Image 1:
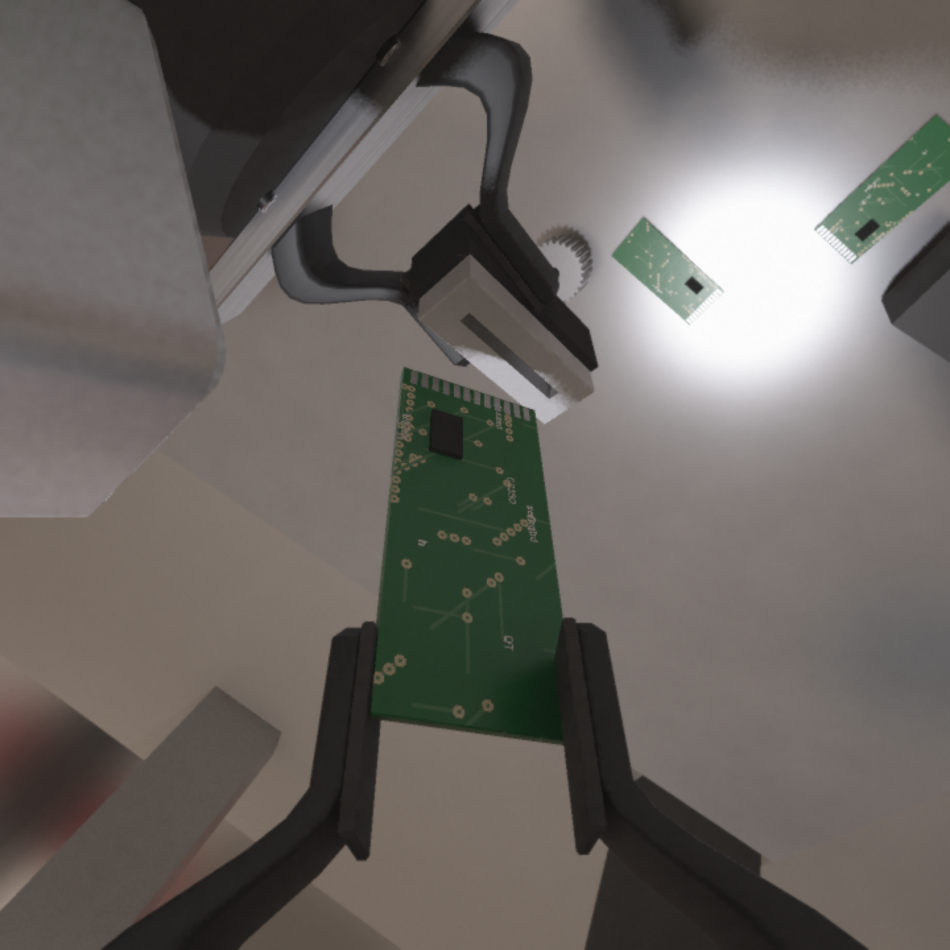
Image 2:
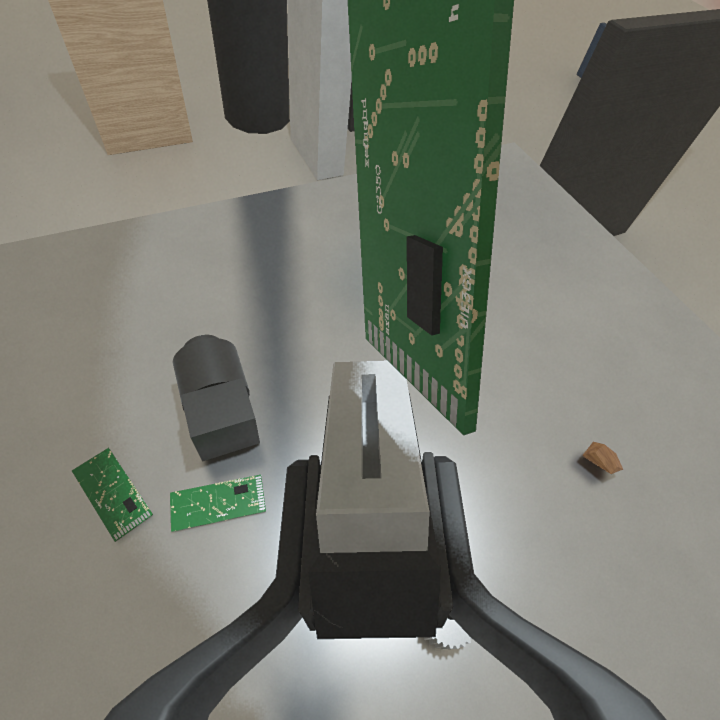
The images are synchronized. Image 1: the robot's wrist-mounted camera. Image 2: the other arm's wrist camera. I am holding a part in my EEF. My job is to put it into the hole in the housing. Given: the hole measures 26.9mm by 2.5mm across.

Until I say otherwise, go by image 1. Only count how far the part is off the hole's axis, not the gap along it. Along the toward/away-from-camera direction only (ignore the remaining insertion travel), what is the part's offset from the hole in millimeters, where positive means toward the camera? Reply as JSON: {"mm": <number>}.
{"mm": 1.5}
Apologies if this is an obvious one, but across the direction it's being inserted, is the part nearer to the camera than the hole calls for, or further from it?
nearer
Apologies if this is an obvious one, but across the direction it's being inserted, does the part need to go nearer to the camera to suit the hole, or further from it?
further
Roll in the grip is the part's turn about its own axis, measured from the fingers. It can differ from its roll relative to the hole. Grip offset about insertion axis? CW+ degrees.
+23.8°
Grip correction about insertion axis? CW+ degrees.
-23.8°
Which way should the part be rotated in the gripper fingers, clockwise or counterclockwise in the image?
Counterclockwise
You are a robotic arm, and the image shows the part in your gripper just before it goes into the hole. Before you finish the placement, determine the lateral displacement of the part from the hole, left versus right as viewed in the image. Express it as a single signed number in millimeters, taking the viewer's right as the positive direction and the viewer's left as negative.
-8.4 mm
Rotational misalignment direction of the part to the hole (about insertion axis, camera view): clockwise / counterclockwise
counterclockwise
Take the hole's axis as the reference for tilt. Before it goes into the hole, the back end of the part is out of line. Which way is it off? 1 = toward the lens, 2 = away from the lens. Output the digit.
1
